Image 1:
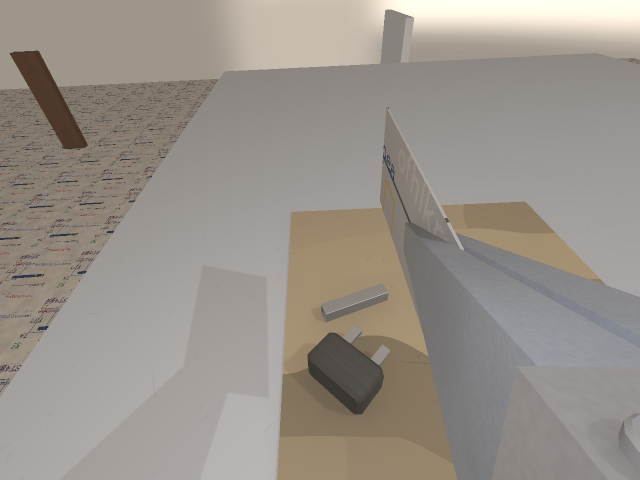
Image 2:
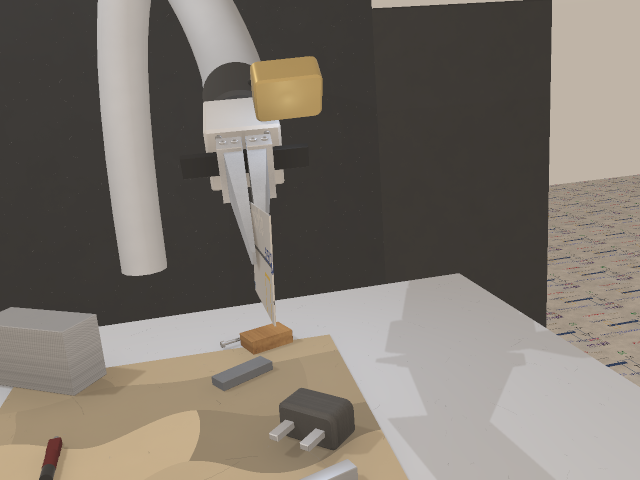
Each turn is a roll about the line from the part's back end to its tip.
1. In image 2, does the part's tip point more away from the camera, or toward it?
toward
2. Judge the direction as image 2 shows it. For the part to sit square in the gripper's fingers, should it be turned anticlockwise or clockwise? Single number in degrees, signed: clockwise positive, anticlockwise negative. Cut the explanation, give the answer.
-3
